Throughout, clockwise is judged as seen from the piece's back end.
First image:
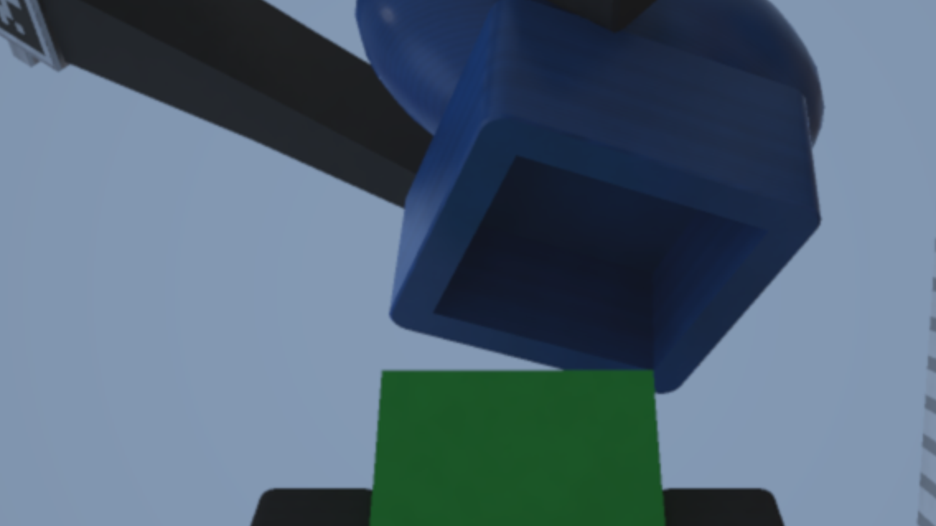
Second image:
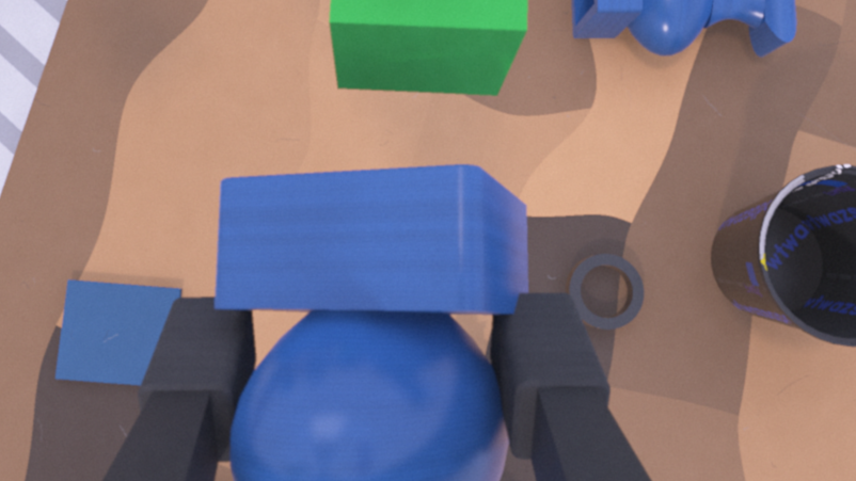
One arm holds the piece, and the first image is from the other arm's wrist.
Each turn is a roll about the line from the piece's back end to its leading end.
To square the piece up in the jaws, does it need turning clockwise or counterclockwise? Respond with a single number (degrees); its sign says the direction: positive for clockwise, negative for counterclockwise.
20
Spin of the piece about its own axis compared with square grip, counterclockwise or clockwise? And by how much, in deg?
20° counterclockwise
